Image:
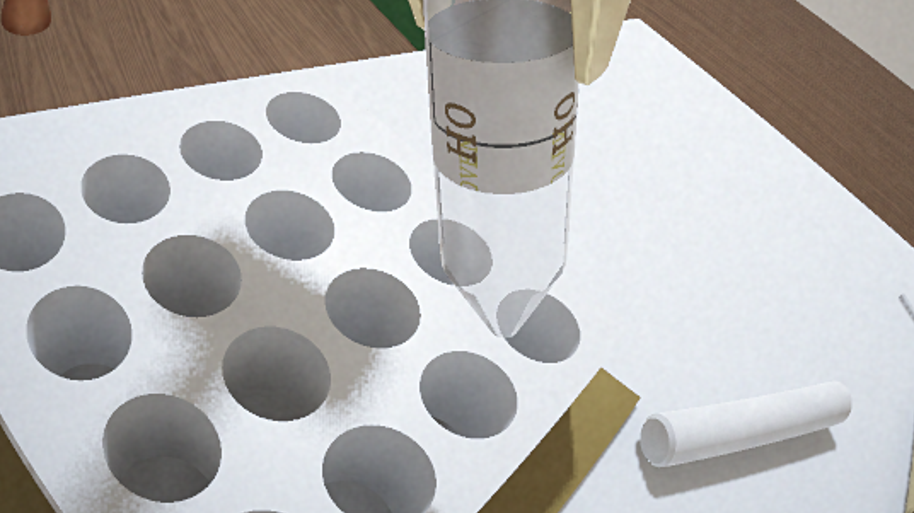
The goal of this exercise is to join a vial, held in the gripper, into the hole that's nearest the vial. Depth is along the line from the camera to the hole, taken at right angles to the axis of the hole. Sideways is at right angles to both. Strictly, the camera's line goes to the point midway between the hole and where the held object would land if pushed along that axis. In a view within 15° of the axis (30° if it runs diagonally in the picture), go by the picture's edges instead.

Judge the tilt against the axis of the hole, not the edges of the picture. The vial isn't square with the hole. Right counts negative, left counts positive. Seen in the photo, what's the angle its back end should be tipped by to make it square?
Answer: -21°

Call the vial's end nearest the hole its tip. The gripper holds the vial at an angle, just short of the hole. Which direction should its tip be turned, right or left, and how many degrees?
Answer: Left, 21 degrees

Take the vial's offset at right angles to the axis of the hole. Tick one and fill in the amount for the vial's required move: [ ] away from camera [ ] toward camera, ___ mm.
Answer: Away from camera, 10 mm

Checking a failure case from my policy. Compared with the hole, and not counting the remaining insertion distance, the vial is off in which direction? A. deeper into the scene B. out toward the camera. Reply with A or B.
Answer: B

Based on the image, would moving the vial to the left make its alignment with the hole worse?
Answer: Yes

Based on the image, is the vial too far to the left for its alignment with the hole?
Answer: Yes

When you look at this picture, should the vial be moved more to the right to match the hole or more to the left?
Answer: right
